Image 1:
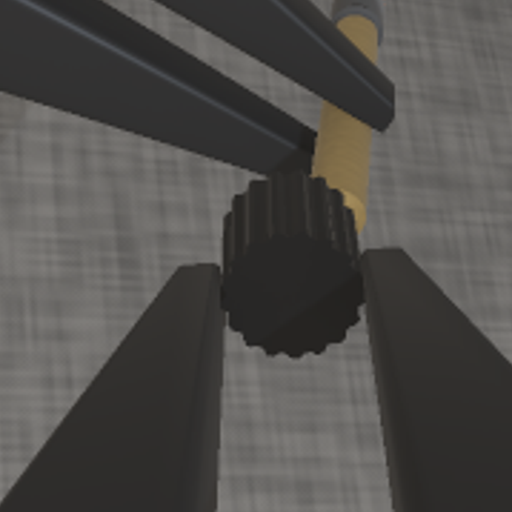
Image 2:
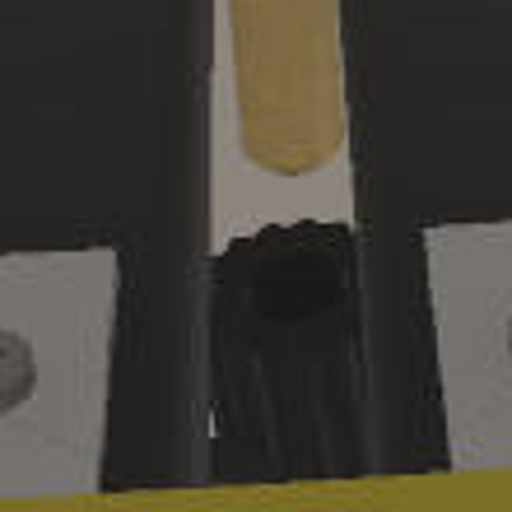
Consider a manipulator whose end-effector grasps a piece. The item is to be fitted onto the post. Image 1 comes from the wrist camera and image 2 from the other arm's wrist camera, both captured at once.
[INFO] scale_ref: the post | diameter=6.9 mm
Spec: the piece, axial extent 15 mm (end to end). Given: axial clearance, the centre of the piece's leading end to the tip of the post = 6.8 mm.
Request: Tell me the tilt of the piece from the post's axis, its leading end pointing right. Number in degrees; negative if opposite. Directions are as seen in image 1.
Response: -6
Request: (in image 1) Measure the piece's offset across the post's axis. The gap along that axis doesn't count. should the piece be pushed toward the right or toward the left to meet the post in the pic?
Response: toward the right
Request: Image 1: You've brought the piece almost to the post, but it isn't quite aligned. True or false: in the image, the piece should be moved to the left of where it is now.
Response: False
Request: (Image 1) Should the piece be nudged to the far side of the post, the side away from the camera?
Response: Yes
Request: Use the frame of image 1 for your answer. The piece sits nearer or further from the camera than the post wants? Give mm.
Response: Nearer, 2 mm.
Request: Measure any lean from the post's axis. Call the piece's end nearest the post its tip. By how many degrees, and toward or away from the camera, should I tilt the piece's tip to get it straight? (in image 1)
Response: 2 degrees, toward the camera.
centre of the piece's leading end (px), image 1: (289, 230)
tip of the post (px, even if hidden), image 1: (334, 222)
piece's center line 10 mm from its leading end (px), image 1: (291, 275)
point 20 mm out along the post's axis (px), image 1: (324, 314)
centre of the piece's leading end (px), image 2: (295, 286)
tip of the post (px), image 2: (294, 159)
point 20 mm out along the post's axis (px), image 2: (312, 394)
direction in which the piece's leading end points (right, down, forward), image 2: [-0.17, -0.85, -0.50]
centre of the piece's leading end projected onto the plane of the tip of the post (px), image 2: (288, 202)
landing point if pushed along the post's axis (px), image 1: (294, 202)
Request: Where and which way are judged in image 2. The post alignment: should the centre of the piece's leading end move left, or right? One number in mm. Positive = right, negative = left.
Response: +1
